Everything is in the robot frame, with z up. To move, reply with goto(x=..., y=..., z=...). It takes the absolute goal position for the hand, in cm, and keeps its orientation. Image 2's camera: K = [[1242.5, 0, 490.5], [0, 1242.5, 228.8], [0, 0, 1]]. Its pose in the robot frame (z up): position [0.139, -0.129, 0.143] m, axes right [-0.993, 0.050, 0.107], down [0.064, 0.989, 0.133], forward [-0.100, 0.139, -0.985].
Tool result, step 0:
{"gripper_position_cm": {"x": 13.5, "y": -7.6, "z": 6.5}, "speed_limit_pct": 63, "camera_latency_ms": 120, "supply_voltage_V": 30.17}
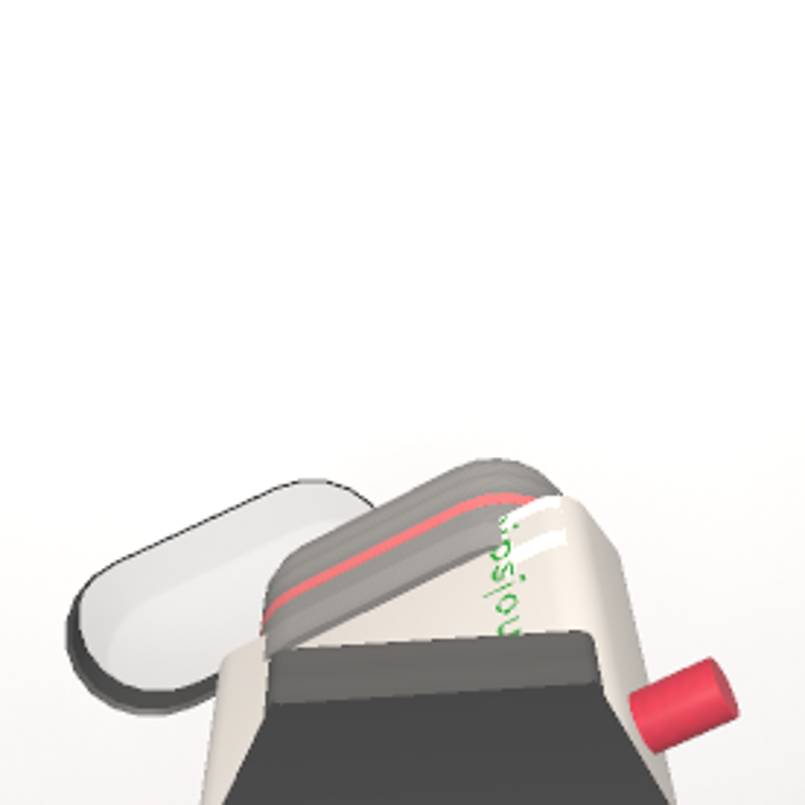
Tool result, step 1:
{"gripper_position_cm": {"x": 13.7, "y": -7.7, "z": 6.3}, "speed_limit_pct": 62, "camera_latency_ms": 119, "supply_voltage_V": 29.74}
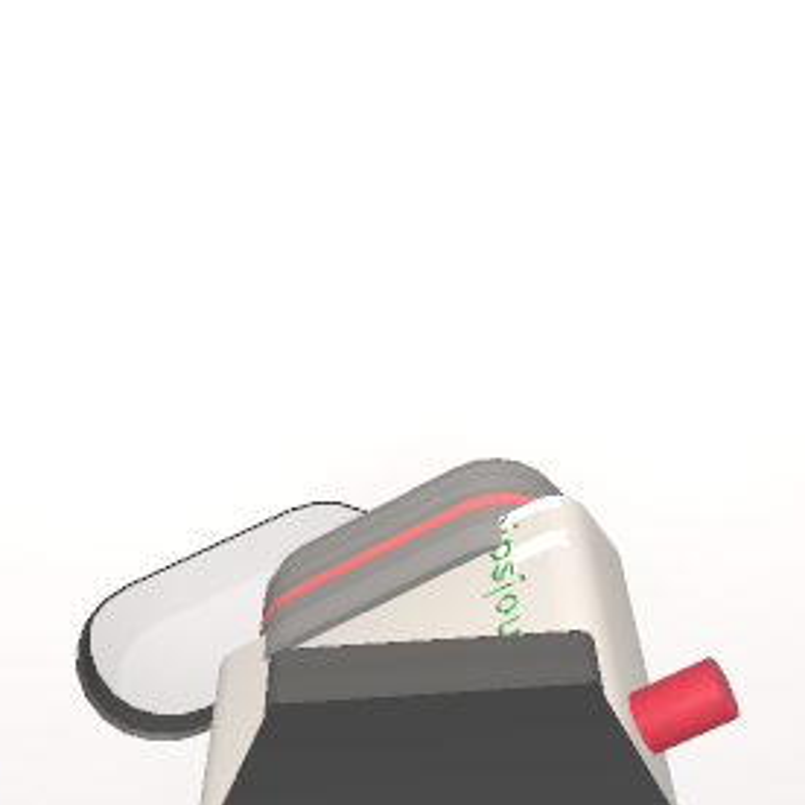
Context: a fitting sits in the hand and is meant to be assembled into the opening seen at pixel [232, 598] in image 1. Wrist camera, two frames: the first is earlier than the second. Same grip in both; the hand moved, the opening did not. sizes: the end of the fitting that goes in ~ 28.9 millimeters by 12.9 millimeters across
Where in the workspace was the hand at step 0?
{"x": 13.5, "y": -7.6, "z": 6.5}

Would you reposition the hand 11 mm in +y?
goto(x=13.7, y=-6.6, z=6.3)

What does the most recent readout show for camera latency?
119 ms
